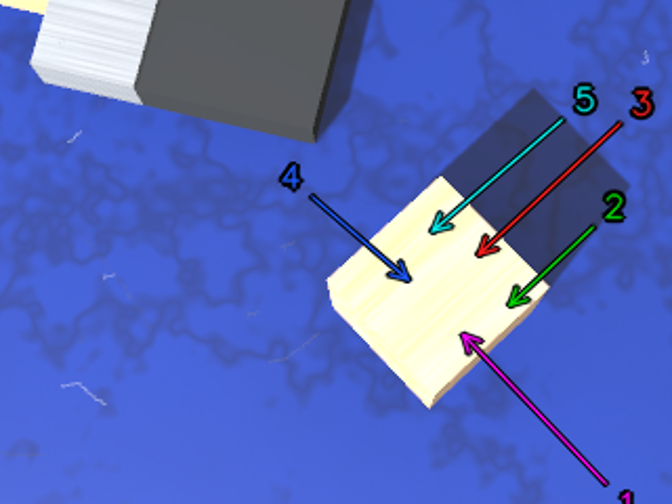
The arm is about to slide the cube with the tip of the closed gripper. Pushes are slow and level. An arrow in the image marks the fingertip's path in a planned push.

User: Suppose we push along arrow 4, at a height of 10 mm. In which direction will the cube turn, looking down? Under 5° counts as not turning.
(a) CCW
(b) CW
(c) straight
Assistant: c
